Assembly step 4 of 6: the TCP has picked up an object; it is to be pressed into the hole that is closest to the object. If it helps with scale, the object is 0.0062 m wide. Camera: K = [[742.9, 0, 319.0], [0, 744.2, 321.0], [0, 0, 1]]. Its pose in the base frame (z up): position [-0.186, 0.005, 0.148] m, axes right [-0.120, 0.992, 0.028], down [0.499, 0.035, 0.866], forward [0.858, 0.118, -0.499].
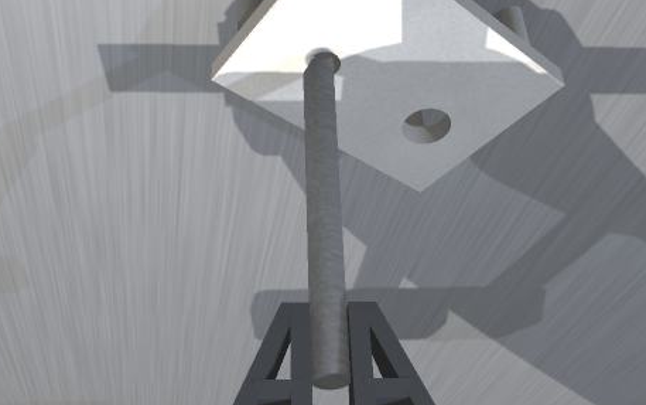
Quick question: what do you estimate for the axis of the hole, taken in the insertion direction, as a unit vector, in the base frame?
[0.00, 0.00, -1.00]
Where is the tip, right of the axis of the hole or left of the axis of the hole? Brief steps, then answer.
Tip at [318, 63], hole at [324, 64]
Gap along the axis ≈ 1.8 mm
Pushed straight in, it lands at [317, 56]
Its miss has a component of 6.7 px left
Scale that way ≈ 4.86 px/mm
Offset = 6.7 / 4.86 = 1.4 mm
Final answer: Left
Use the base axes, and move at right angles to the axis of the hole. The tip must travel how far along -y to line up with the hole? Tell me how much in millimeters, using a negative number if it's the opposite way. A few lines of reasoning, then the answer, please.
Move right ≈ 1.4 mm, along [-0.16, 0.99, 0.00]
Move farther from the camera ≈ 2.0 mm, along [0.99, 0.16, 0.00]
y: 1.4 × 0.99 + 2.0 × 0.16 = 1.7 mm
Final answer: -1.7
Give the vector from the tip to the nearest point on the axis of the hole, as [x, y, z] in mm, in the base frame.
[1.8, 1.7, 0.0]
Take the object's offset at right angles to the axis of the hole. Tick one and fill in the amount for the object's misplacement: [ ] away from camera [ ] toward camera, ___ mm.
Toward camera, 2.0 mm
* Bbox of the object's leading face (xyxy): [310, 56, 325, 69]
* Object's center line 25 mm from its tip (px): [321, 156]
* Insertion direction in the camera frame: [-0.03, -0.87, 0.50]
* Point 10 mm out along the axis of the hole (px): [326, 99]
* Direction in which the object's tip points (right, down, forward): [-0.03, -0.87, 0.50]
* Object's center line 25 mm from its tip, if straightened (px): [321, 156]
